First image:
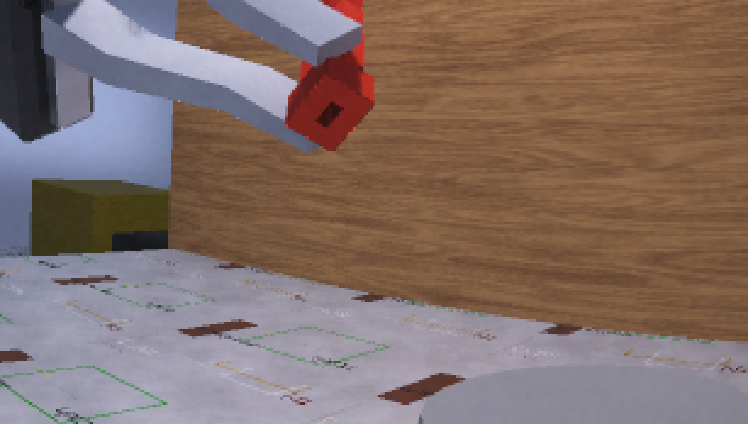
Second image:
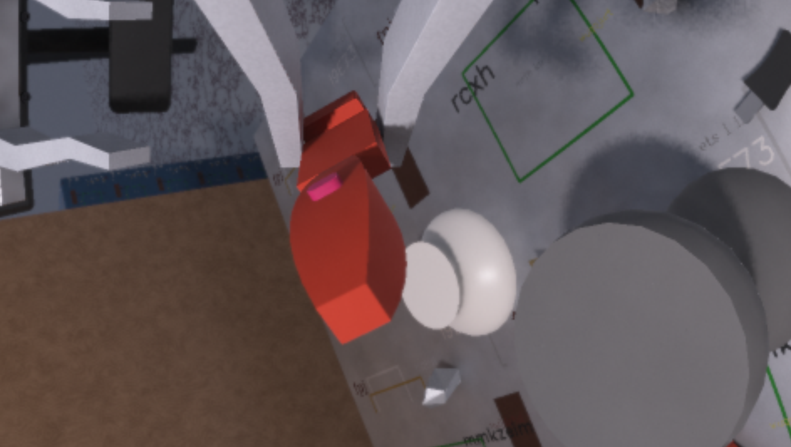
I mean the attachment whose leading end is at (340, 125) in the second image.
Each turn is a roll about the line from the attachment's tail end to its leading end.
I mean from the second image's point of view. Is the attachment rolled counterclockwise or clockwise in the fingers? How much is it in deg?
30 degrees counterclockwise
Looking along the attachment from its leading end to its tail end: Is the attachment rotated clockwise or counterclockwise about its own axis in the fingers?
clockwise
